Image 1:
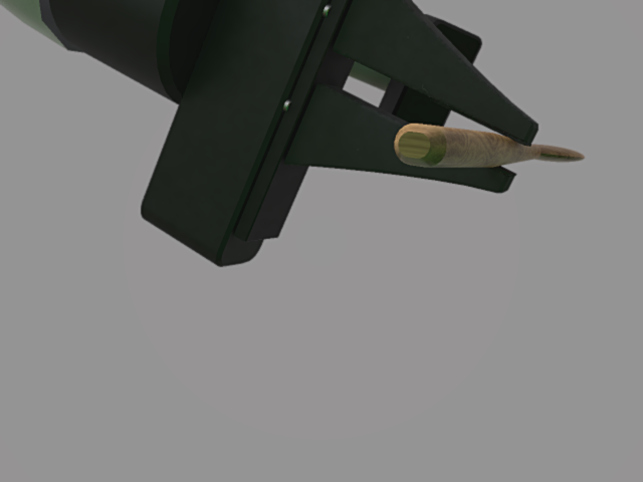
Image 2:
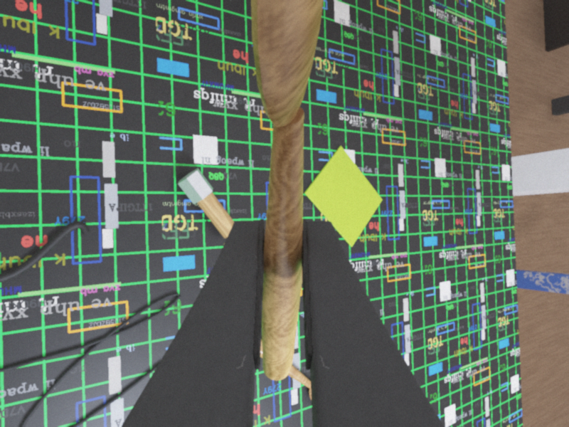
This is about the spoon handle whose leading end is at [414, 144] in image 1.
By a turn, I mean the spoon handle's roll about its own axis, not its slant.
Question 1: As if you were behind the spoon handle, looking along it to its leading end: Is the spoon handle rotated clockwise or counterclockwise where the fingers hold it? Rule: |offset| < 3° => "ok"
Clockwise
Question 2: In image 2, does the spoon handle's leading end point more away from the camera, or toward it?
Away
